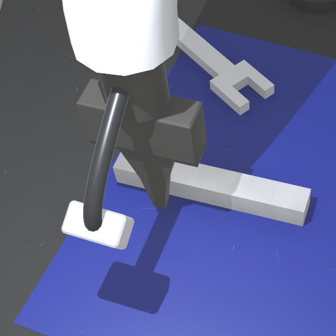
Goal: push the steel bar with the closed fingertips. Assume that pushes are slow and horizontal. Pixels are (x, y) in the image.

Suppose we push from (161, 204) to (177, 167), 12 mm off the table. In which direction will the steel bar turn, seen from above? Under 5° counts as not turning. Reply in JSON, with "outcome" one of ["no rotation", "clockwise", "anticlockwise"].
{"outcome": "clockwise"}

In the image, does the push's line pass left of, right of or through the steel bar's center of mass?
Left of it

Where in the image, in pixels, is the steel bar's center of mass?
(211, 185)

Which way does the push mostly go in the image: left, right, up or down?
up
